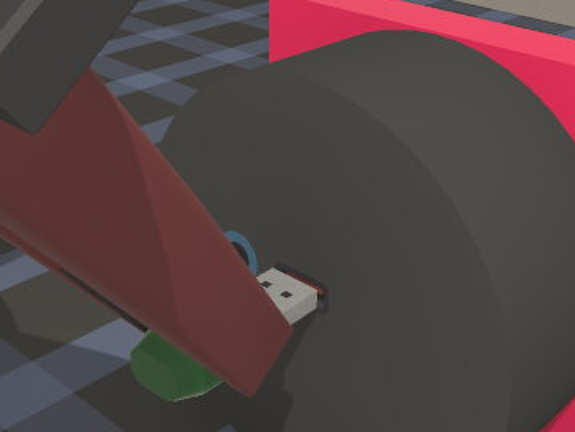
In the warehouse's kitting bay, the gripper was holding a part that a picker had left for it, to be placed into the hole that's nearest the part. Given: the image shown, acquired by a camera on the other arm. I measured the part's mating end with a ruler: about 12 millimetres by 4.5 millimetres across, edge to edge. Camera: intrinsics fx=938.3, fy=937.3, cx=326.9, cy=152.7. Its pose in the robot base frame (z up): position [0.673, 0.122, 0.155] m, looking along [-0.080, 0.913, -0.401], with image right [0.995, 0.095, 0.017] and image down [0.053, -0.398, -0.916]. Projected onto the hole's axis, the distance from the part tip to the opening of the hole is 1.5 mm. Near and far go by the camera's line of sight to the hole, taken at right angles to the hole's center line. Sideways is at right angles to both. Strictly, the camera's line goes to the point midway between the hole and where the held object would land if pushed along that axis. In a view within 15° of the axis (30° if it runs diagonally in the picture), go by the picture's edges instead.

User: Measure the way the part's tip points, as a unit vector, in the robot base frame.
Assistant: [0.55, 0.83, 0.00]

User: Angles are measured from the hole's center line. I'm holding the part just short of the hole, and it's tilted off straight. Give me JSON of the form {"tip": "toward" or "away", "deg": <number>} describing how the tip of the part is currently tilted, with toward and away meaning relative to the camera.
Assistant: {"tip": "away", "deg": 2}

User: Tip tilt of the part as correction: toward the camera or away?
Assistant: As correction, the tip should be tilted 2° toward the camera.

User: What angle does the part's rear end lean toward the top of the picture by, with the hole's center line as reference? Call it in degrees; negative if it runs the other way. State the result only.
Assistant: -2

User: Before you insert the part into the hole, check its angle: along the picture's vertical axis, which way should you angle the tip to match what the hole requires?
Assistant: Down

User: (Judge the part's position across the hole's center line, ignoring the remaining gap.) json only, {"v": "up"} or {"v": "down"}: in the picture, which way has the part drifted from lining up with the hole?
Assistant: {"v": "up"}

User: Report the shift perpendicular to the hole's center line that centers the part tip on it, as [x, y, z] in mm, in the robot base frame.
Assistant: [0.3, -0.2, -0.8]

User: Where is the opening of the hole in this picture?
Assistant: [301, 288]

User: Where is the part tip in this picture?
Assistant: [294, 287]

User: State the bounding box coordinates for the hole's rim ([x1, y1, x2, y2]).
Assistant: [279, 267, 324, 310]

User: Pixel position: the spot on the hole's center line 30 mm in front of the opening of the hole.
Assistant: [188, 352]

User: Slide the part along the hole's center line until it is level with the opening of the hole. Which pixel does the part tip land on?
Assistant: [299, 284]
